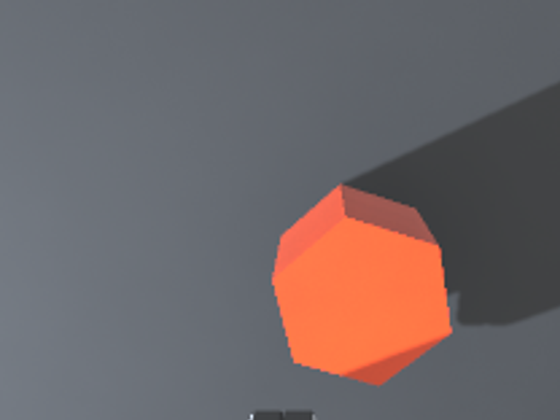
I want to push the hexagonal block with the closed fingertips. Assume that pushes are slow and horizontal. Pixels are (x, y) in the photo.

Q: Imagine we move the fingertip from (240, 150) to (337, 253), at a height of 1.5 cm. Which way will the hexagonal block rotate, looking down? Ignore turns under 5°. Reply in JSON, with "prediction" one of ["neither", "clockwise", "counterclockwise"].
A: {"prediction": "neither"}
